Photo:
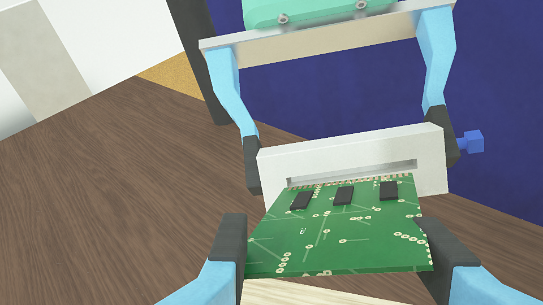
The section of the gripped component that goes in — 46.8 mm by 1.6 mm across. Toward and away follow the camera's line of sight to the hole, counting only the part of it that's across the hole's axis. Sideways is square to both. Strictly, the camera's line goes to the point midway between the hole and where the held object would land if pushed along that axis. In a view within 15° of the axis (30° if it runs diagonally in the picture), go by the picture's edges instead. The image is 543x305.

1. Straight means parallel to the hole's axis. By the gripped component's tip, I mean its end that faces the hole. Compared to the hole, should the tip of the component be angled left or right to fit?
Left.
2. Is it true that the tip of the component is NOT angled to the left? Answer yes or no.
yes
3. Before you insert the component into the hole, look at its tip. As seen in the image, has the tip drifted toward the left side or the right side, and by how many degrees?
The right side, 11 degrees
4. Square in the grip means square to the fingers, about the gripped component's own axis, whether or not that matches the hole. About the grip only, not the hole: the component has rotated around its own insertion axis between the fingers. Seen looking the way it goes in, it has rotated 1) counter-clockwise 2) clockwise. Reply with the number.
1
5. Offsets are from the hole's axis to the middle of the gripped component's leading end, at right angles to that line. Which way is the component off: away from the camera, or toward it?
away
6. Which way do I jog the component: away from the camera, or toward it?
toward
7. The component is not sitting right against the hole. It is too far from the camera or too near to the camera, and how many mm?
Too far from the camera, by 0.8 mm.
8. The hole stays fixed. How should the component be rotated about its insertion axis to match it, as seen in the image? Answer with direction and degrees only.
clockwise 3 degrees
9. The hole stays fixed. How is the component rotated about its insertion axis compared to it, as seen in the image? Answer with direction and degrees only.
counterclockwise 3 degrees
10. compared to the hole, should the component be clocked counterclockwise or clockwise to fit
clockwise
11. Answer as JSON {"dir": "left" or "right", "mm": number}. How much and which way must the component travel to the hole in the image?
{"dir": "right", "mm": 3.2}
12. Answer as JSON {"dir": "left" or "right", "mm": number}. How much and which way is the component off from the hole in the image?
{"dir": "left", "mm": 3.2}
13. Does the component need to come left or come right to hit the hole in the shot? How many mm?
Right, 3.2 mm
